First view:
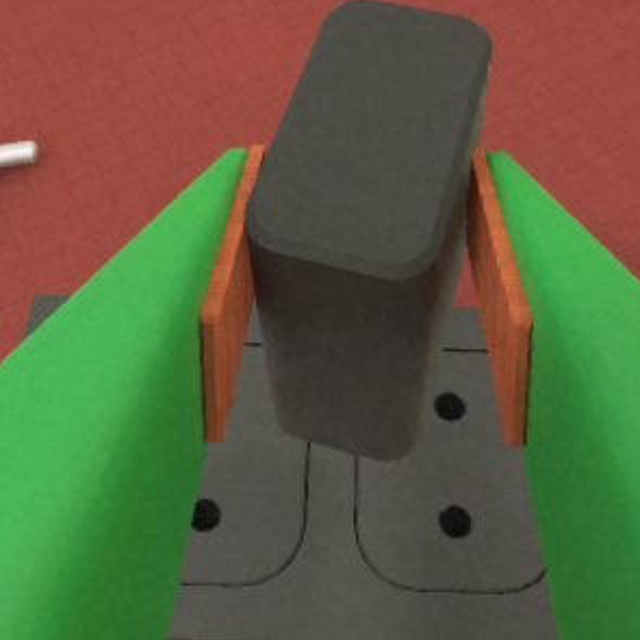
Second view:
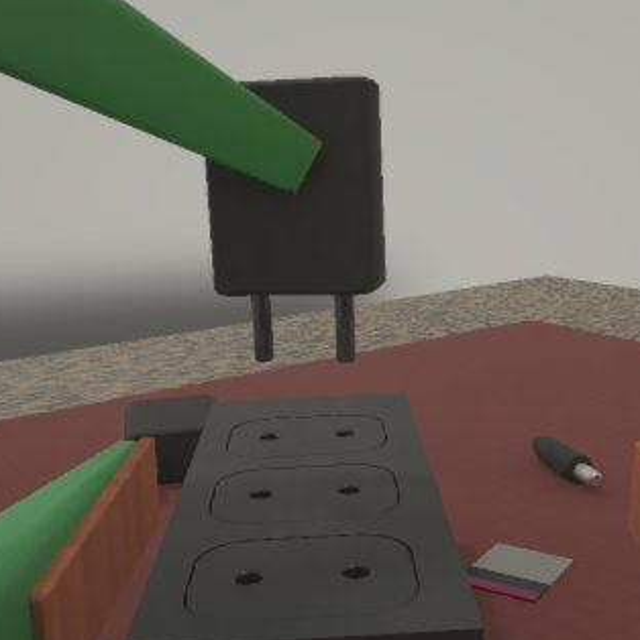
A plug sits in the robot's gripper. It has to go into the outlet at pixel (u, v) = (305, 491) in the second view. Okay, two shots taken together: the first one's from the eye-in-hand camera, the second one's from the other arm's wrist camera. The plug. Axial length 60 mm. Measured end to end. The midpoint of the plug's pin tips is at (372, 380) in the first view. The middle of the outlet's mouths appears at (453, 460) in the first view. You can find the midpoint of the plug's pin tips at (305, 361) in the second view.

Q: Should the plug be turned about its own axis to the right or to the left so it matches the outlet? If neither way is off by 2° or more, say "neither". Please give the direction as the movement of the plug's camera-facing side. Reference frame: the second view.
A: Right

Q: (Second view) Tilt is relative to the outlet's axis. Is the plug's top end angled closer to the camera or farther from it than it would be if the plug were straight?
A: It's angled farther from the camera.

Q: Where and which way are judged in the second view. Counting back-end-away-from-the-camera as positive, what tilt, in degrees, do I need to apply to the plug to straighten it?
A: -2 degrees

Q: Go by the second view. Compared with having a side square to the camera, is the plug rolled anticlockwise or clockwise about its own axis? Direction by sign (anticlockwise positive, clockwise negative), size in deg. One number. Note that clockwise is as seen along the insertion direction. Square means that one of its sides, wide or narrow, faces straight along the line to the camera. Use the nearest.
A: -16

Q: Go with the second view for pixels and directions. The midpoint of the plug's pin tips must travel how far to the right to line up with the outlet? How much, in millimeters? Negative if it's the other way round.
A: -1.5

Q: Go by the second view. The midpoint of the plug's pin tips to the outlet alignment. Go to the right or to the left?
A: Left

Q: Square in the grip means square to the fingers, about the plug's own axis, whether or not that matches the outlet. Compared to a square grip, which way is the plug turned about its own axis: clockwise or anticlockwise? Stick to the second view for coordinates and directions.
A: Clockwise

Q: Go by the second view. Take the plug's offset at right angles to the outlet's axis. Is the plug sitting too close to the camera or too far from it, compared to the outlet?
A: Too far

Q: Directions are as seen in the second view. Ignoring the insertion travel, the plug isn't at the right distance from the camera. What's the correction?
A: Bring it closer to the camera.

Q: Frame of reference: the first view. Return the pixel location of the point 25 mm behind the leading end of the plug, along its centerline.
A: (373, 292)

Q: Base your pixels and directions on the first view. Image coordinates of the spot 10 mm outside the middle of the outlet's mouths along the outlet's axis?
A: (459, 435)

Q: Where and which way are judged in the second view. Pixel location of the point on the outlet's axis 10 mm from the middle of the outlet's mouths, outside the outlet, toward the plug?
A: (302, 447)

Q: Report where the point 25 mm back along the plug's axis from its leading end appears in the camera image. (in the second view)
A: (299, 249)

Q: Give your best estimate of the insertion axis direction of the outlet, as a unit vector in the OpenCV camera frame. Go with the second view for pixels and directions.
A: [0.03, 0.97, 0.23]

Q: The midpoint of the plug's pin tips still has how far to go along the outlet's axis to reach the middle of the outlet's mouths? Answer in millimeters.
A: 25.6 mm

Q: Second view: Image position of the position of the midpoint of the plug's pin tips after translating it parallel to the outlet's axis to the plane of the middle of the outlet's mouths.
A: (310, 468)

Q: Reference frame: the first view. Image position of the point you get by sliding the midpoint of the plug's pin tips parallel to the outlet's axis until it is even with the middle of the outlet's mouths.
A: (365, 451)

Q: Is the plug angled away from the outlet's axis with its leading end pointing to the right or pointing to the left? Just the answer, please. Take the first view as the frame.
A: Right

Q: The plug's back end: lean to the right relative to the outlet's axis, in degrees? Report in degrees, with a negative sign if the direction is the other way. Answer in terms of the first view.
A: -2
